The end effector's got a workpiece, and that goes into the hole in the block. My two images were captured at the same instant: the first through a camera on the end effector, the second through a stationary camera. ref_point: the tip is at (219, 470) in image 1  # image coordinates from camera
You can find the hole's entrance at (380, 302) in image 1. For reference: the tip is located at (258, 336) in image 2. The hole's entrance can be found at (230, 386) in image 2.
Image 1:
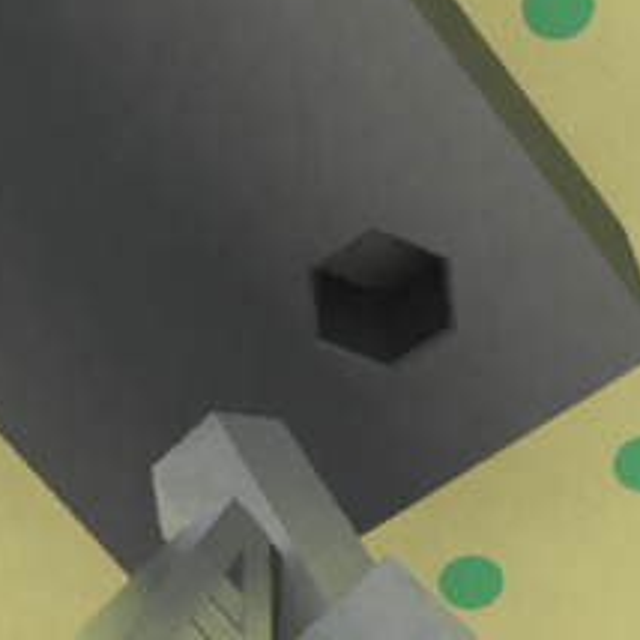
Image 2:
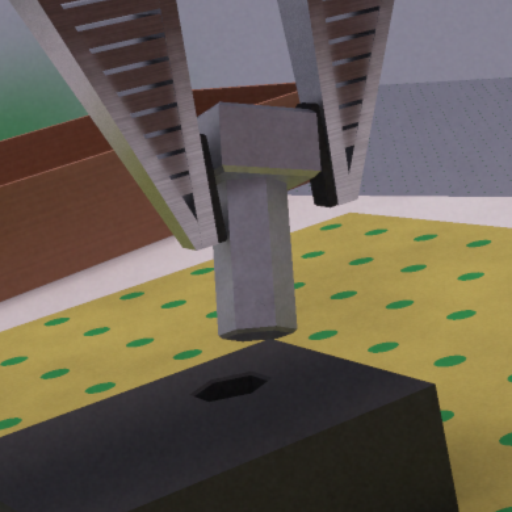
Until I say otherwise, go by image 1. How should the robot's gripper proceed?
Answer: Tilt the workpiece's rear end 25° left and 4° closer to the camera, pivoting on its tip. Move the workpiece 15.7 mm right and 10.6 mm closer to the camera. Then push it straight in.
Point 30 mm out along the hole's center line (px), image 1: (392, 484)
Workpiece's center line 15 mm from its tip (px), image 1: (279, 575)
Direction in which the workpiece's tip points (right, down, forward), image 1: [-0.42, -0.32, 0.85]
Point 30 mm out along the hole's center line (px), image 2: (201, 246)
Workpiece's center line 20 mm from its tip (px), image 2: (251, 235)
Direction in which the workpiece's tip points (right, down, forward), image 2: [0.09, 0.97, -0.24]
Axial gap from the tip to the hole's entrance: 13.9 mm
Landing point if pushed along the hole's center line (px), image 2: (272, 403)
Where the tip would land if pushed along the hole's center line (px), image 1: (228, 388)
